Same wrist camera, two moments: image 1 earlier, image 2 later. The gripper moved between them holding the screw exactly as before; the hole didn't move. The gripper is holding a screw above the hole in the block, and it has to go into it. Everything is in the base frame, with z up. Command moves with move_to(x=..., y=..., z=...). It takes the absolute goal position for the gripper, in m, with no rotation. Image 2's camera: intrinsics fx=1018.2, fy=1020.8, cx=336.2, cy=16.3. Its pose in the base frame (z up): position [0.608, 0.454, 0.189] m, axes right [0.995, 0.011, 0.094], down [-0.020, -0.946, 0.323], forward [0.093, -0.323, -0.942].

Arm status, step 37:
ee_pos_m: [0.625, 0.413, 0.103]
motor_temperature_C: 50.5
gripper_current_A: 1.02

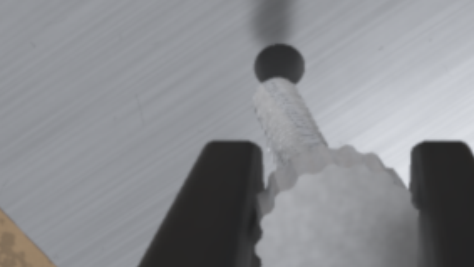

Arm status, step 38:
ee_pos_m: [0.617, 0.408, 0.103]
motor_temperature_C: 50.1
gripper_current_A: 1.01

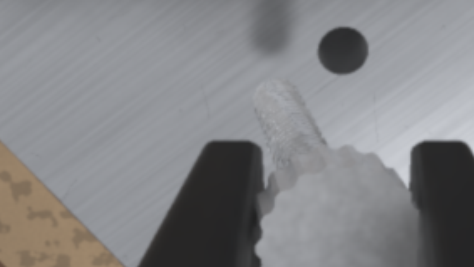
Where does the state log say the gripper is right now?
[0.617, 0.408, 0.103]
